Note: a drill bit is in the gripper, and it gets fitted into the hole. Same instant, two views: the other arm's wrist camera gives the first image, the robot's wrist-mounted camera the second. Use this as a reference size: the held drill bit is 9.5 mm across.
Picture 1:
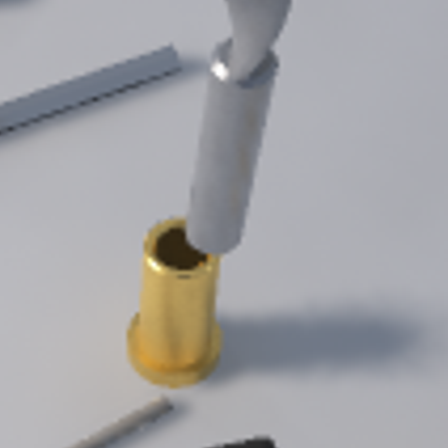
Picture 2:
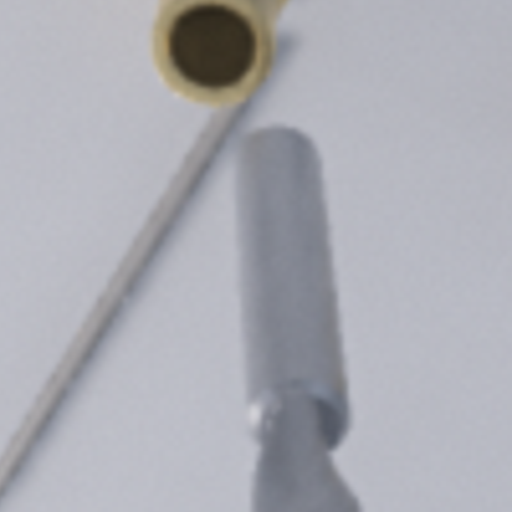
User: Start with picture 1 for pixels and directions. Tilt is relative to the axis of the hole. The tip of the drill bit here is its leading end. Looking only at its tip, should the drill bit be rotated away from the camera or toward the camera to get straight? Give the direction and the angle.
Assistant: Toward the camera, 7°
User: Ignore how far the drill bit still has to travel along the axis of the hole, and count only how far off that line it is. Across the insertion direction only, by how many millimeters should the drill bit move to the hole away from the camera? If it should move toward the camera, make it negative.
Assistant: +8.6 mm
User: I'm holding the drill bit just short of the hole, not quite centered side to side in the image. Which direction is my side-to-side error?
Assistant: Rightward.
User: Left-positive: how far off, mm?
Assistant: -4.9 mm
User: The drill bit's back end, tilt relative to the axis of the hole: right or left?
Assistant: right
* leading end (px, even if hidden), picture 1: (213, 233)
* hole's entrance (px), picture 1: (182, 246)
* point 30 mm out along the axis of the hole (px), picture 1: (193, 123)
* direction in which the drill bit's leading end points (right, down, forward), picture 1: [-0.07, 0.47, 0.88]
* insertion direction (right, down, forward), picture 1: [-0.04, 0.58, 0.81]
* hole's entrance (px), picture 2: (212, 49)
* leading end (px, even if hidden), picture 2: (276, 160)
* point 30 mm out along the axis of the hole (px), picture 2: (195, 171)
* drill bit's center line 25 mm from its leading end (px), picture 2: (288, 298)
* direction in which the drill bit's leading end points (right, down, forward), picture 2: [-0.08, -0.69, 0.72]
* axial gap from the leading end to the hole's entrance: 13.9 mm
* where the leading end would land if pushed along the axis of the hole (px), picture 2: (280, 105)
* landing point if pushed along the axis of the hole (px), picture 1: (207, 286)
